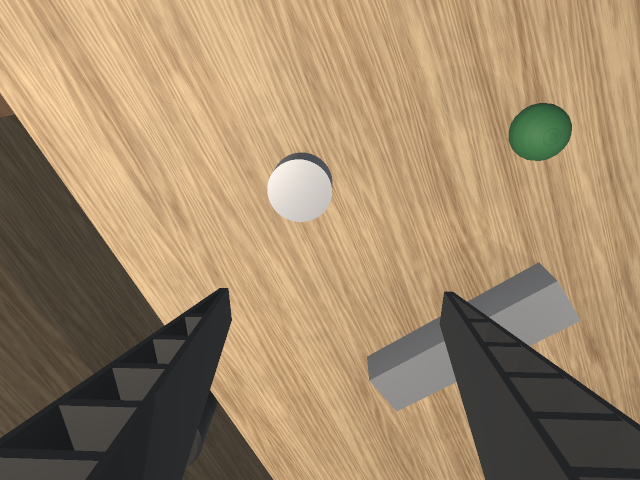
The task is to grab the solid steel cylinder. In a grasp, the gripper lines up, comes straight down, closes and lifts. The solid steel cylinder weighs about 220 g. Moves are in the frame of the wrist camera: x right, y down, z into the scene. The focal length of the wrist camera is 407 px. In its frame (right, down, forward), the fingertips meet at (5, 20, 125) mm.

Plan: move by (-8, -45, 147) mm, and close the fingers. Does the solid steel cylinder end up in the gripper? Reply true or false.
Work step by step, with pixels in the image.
Open fingertips: (266, 202) and (363, 203)
Their height above the table: 14 mm
Way in: clear.
The fingers overlap it by 7 mm from their tips.
Width at the pads: 40 mm
Once gripped, the pads press on it about 10° from head-on.
Weight: about 220 g
Center of mass: (300, 187), 10 mm horizontally from the middle of where it's gripped
The pads can hold that.
Answer: true

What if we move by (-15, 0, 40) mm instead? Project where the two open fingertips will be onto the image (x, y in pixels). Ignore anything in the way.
(215, 288) and (375, 291)

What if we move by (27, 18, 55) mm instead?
(317, 325) and (464, 328)
